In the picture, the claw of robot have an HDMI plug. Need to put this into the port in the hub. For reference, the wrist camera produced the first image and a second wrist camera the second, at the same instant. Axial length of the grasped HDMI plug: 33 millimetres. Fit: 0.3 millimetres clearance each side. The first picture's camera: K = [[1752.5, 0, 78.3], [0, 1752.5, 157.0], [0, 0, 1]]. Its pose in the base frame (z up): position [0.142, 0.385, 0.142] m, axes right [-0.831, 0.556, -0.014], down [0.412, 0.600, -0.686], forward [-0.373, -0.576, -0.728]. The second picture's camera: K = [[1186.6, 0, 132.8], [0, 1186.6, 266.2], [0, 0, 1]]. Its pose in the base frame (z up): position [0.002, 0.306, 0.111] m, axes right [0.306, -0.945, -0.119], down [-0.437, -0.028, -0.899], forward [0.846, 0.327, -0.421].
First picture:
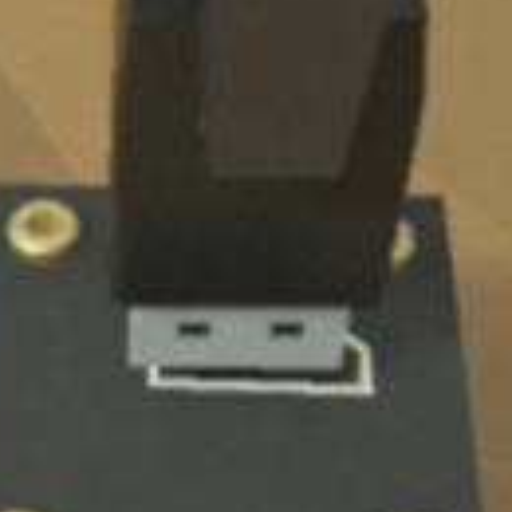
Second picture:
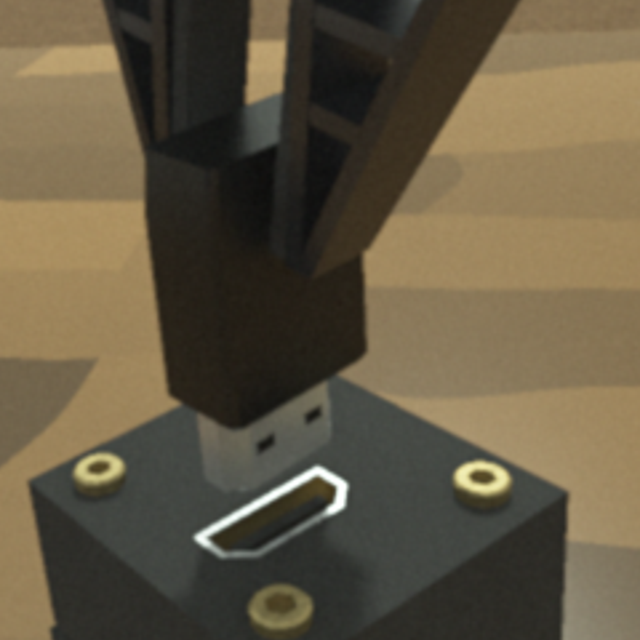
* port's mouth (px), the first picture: (259, 354)
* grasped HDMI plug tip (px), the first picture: (233, 343)
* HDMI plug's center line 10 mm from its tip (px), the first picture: (244, 247)
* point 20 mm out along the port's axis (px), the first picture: (278, 163)
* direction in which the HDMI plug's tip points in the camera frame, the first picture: [0.00, 0.70, 0.72]
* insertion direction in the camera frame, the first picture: [0.01, 0.69, 0.73]
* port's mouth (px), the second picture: (279, 515)
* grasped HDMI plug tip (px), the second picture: (275, 457)
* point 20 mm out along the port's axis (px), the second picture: (264, 329)
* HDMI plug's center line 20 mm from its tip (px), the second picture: (260, 270)
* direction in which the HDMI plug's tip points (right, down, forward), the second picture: [0.12, 0.89, 0.44]
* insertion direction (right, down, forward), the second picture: [0.12, 0.90, 0.42]
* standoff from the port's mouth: 4.4 mm
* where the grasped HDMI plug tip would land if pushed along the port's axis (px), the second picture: (278, 495)
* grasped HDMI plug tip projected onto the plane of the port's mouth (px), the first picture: (230, 381)

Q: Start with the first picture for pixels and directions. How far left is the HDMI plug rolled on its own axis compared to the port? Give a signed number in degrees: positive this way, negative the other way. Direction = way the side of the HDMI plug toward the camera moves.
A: -3

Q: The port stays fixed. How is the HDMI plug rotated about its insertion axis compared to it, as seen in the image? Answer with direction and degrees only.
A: counterclockwise 3 degrees

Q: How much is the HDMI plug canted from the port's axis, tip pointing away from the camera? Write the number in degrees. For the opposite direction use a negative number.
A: -1

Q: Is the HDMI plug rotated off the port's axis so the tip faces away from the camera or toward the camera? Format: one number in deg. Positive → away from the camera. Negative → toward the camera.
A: -1

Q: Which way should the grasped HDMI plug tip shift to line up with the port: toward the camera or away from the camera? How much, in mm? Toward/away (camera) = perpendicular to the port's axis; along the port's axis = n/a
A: 2.6 mm away

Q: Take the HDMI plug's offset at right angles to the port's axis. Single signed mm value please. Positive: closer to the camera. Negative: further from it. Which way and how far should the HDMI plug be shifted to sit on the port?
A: -2.6

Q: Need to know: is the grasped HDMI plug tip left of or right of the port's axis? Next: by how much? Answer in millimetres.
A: 1.9 mm left

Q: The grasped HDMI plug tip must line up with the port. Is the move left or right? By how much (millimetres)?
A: 1.9 mm right

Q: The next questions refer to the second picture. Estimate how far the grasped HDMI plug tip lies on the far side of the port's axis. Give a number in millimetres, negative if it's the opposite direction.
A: 3.2

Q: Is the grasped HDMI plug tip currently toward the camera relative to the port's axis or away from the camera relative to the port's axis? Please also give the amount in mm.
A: 3.2 mm away
